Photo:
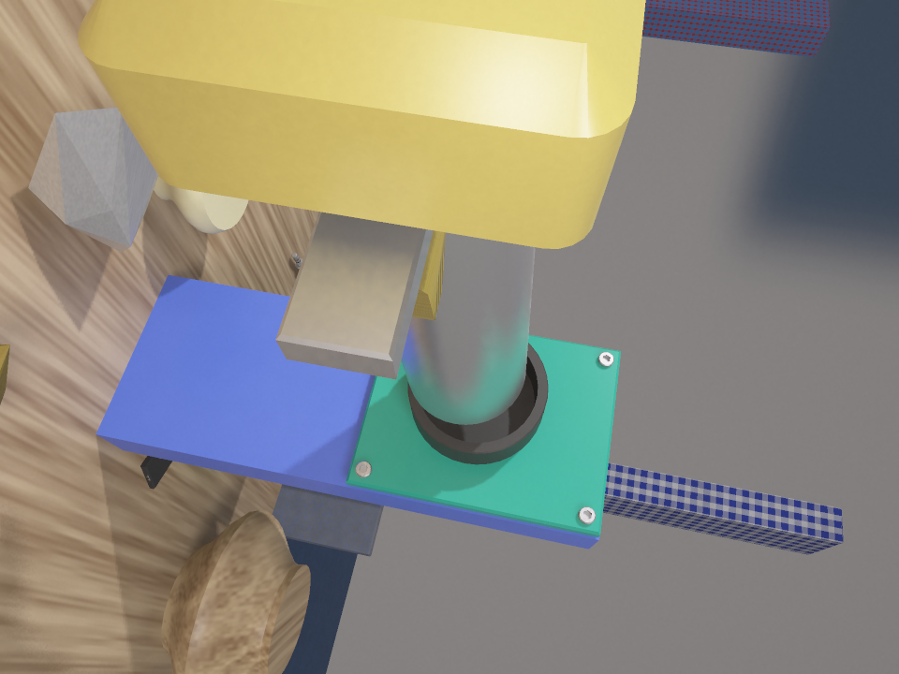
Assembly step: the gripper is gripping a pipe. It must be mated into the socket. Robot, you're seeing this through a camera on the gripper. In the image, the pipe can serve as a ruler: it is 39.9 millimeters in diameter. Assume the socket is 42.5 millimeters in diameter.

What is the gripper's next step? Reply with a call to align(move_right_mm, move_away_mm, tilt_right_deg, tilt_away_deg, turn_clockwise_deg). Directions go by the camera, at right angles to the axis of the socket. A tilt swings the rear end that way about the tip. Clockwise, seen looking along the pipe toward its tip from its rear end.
align(3.9, -0.5, 3, -1, 0)
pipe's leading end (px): (466, 368)
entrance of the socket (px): (477, 384)
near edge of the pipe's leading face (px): (465, 424)
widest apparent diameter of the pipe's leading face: 118 px
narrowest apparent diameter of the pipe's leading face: 108 px
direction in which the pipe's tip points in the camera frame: [0.07, 0.44, 0.90]
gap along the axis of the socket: 13.8 mm
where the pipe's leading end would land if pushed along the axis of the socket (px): (466, 383)
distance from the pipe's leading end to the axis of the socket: 4.0 mm
